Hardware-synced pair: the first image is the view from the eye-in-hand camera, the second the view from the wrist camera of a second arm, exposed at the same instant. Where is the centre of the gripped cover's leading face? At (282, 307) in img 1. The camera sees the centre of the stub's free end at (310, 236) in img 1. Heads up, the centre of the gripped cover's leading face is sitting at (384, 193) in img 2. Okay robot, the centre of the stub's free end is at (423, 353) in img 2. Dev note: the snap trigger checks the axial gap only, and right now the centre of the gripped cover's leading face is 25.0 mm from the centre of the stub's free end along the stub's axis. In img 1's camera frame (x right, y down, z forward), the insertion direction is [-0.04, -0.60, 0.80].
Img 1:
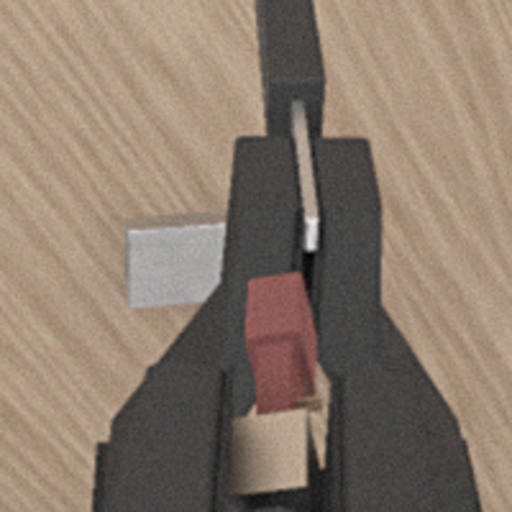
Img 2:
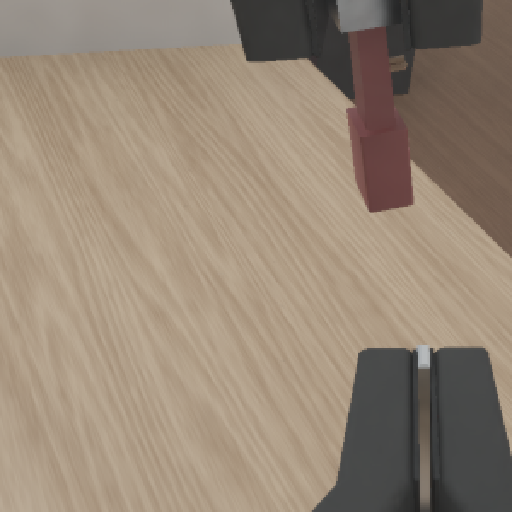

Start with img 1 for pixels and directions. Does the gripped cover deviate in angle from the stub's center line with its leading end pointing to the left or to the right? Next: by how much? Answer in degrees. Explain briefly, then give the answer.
Leading end at (282, 307)
30 mm back along its center line: (278, 472)
If it were straight, that would be at (297, 476)
The difference has a component of 18.7 px to the left
At about 9.19 px/mm, that's 18.7 / 9.19 = 2.0 mm
Its rear end leans asin(2.0 / 30) = 4° that way, so its leading end points to the right
Final answer: right, 4 degrees
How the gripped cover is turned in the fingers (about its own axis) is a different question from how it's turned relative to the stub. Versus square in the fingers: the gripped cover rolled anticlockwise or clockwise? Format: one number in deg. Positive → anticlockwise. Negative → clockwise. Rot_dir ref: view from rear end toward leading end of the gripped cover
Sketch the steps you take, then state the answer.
Across its leading end, its midline runs from (256, 311) to (308, 303)
Square in the fingers, that would run from (256, 306) to (309, 308)
So it's rolled about 14° anticlockwise
Final answer: 14
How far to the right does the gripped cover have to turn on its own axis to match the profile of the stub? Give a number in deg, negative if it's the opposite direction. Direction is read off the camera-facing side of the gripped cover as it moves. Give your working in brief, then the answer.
Across its leading end, its midline runs from (256, 311) to (308, 303)
Matched to the stub, that would run from (256, 306) to (309, 308)
So it's rolled about 14° to the left
Final answer: 14
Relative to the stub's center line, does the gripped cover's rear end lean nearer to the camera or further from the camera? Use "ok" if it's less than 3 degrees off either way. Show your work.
Leading end at (282, 307)
30 mm back along its center line: (278, 472)
If it were straight, that would be at (297, 476)
The difference has a component of 5.0 px nearer to the camera
At about 6.58 px/mm, that's 5.0 / 6.58 = 0.8 mm
Its rear end leans asin(0.8 / 30) = 2° that way, so its leading end points further from the camera
Final answer: ok
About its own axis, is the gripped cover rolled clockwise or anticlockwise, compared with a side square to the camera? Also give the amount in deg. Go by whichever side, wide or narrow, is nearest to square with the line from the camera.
anticlockwise, 13 degrees
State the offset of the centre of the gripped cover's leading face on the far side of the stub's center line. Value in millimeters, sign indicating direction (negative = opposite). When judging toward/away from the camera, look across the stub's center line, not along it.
-7.3
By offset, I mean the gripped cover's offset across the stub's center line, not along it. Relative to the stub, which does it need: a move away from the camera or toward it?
away
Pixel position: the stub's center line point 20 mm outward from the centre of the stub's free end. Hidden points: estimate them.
(321, 323)
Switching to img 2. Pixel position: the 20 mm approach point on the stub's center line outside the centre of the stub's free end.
(423, 246)
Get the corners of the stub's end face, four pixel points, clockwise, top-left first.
(420, 344), (426, 344), (427, 363), (421, 363)
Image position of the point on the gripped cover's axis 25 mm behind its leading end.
(366, 28)
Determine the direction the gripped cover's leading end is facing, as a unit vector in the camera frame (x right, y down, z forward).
[0.08, 0.84, 0.54]
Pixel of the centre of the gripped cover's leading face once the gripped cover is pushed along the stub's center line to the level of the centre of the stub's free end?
(388, 327)
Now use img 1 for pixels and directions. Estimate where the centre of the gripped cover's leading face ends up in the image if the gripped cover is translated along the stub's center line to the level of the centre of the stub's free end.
(273, 197)
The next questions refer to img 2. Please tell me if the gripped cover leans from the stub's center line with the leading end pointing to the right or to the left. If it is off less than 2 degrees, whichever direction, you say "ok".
right
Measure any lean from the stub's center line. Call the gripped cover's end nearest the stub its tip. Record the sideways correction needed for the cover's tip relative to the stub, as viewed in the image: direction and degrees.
Left, 4°
